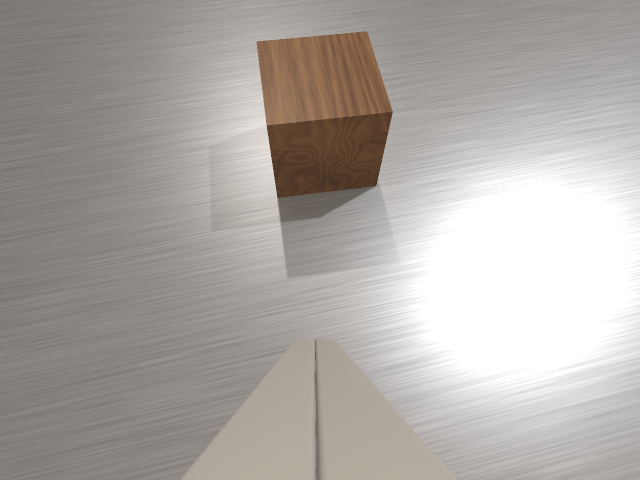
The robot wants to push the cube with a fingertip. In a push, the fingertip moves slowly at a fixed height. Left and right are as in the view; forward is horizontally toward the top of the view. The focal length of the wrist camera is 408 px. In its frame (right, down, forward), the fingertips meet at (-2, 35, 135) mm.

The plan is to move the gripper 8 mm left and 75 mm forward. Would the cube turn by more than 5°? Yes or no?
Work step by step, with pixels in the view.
The push goes from (314, 345) to (297, 165).
In the view, it goes mostly up.
The center of mass is at (320, 118). Projected to the push's height, it's at (320, 135).
The push's line passes left of the center of mass.
Pushing up, left of the center of mass, turns it clockwise.
Answer: Yes

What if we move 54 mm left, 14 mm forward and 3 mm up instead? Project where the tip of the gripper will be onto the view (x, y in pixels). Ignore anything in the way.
(156, 300)

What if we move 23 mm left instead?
(244, 346)

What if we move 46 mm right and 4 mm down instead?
(450, 348)
